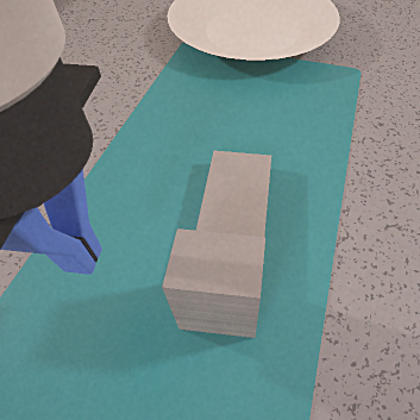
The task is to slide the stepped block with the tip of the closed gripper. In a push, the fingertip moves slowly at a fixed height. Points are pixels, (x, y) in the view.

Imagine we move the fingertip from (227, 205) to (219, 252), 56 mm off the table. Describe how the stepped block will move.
It slides along with almost no turn.
